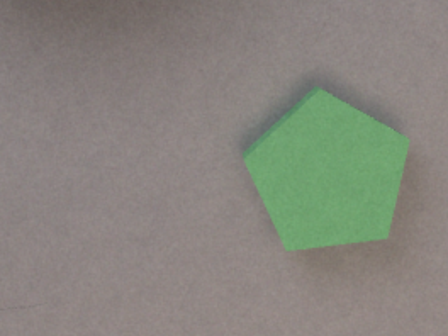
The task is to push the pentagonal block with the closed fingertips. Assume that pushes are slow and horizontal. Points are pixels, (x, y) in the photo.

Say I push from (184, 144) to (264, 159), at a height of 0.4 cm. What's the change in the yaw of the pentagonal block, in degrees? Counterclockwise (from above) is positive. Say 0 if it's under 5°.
0
